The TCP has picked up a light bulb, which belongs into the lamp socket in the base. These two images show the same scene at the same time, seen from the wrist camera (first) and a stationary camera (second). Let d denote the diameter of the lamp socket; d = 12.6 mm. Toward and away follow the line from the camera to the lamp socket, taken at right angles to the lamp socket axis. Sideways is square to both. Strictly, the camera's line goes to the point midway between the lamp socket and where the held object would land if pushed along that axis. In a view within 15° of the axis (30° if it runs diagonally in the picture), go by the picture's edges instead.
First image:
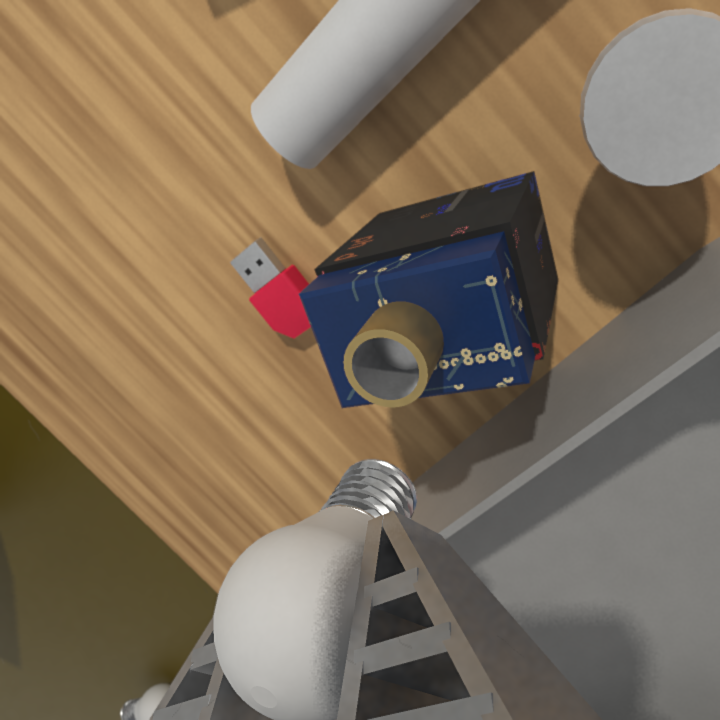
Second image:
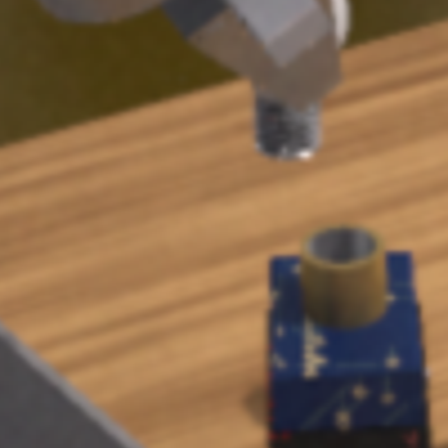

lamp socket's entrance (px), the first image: (384, 369)
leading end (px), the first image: (380, 490)
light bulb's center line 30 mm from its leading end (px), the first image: (291, 649)
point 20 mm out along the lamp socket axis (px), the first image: (346, 429)
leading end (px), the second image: (287, 145)
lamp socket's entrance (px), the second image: (342, 245)
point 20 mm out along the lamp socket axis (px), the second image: (337, 150)
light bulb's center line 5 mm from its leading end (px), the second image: (287, 121)
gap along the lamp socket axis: 23.6 mm
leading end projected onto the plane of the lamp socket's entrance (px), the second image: (293, 259)
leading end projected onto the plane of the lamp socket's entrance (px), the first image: (419, 409)

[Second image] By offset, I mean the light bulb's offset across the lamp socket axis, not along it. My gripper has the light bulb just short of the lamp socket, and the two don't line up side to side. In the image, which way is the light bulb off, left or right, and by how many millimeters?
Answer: Left, 9.0 mm

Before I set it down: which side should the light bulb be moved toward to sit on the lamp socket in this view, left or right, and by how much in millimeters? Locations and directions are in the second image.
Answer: Right, 9.0 millimeters

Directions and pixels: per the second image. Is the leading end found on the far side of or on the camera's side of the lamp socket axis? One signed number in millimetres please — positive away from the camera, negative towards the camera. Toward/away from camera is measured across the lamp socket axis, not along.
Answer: -3.8

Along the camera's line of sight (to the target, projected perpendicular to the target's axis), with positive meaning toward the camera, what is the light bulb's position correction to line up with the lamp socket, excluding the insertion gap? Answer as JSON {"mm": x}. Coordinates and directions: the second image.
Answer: {"mm": -3.8}

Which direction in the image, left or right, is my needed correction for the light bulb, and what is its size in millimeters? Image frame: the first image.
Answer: Left, 8.9 mm

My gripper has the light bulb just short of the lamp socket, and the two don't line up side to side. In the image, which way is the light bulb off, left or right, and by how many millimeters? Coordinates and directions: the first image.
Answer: Right, 8.9 mm
